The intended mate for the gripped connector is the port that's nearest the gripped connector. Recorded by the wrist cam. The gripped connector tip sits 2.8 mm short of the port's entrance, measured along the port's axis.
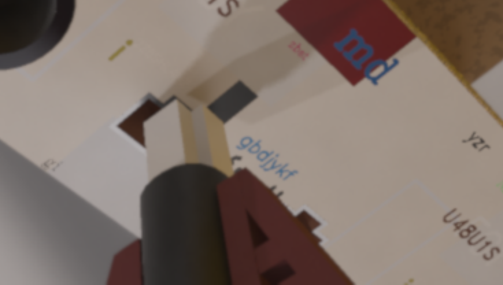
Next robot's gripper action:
Swing the gripped connector's tail end 8 deg right, pivoting on its tip. Move the gripped connector 0.41 cm left and 0.08 cm farther from the camera. Then slide it straight in.
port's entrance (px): (157, 132)
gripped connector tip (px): (185, 132)
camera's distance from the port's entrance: 13.4 cm
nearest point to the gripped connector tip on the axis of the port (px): (161, 143)
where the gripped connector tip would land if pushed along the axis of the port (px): (181, 120)
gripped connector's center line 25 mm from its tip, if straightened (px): (229, 257)
